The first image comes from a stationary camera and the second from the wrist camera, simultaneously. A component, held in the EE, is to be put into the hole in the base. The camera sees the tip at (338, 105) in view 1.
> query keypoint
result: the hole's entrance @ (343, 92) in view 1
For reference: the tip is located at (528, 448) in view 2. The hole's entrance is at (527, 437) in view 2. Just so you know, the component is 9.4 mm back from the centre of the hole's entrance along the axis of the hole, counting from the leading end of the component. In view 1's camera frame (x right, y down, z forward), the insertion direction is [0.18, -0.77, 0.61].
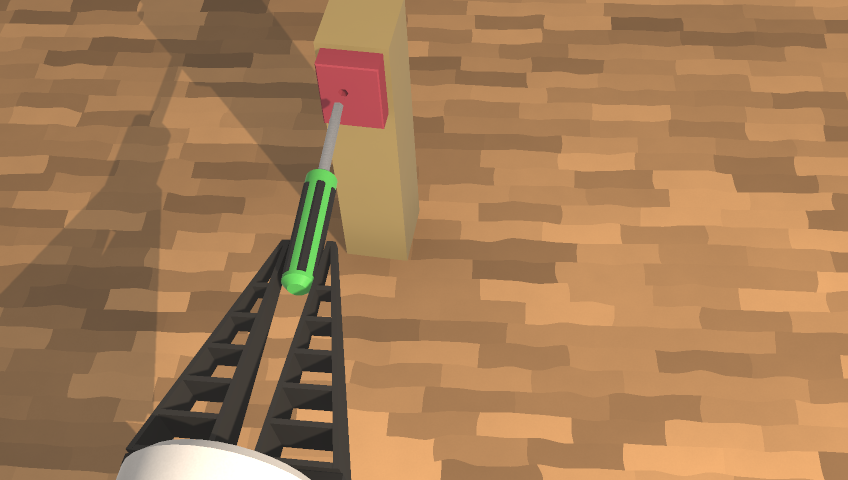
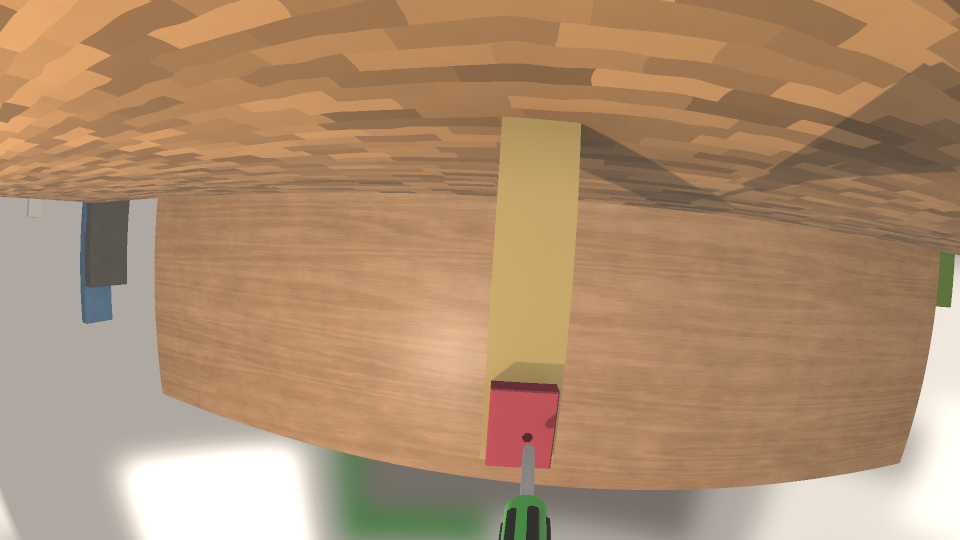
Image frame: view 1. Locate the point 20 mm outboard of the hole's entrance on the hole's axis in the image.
(333, 122)
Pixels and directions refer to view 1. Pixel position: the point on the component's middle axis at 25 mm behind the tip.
(329, 143)
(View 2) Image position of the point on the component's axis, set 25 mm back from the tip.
(527, 477)
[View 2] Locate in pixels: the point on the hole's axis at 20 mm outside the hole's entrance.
(530, 458)
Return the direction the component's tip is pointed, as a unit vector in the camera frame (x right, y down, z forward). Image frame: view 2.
[0.11, -0.06, 0.99]
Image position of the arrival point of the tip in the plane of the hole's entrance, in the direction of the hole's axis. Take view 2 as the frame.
(527, 438)
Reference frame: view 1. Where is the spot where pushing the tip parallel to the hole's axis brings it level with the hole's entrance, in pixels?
(342, 91)
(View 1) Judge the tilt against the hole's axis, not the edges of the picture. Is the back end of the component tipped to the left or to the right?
right
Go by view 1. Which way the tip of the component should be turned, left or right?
It should be turned to the right.
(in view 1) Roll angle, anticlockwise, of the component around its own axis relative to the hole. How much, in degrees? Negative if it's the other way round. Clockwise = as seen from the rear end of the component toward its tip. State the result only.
7
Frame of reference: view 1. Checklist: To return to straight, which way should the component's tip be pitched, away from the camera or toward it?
The tip should be pitched 2° toward the camera.
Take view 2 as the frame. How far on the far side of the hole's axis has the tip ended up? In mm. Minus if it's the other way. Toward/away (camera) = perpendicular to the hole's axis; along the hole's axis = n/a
1
